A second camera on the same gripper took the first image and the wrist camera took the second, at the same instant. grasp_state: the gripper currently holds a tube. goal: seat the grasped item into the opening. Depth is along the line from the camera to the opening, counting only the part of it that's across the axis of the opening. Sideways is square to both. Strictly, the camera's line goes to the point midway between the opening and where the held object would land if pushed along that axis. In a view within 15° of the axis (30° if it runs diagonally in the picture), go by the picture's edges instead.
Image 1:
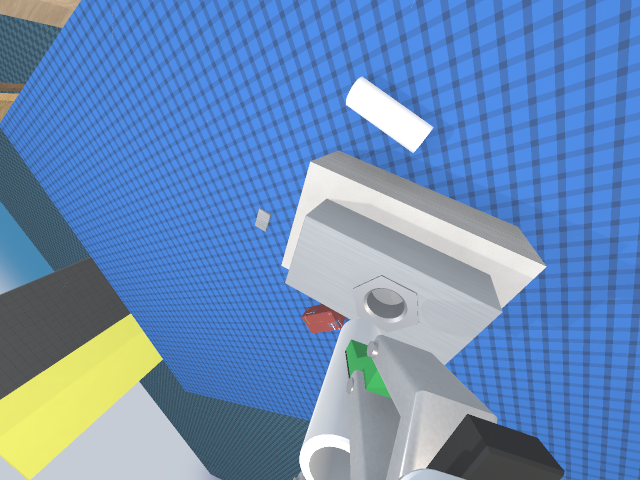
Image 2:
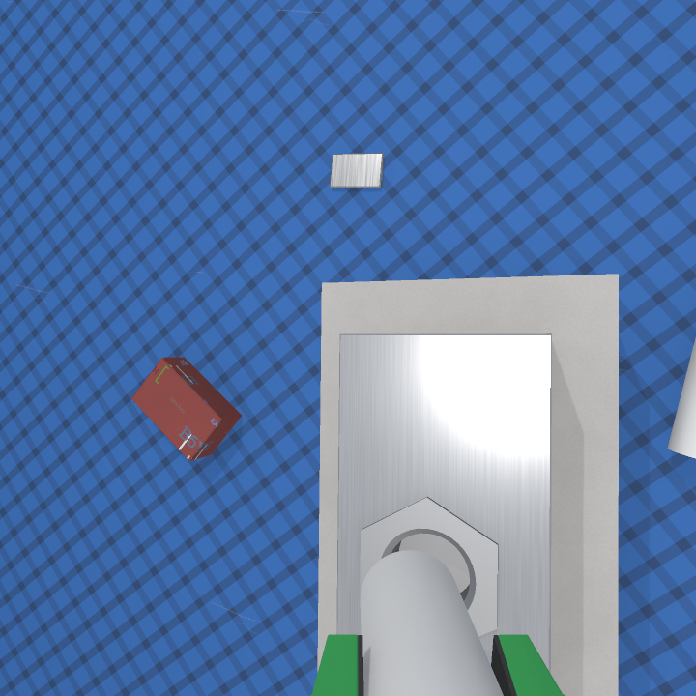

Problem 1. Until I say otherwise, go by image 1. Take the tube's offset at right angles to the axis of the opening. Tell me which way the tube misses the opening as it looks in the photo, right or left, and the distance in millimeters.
Left, 8 millimeters
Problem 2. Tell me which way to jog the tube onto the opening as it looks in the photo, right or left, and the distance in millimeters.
Right, 8 millimeters
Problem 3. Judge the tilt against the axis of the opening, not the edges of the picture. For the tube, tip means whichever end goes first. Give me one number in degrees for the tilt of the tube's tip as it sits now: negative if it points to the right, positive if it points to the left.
+5°
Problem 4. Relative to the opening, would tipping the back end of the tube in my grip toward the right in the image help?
No
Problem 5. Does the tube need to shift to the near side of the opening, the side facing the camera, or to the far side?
far
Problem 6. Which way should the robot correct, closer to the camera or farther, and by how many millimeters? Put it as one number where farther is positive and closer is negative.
+5 mm
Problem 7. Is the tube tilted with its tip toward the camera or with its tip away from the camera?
It's tilted 18° with its tip away from the camera.
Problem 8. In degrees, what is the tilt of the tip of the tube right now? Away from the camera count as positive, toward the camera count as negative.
+18°
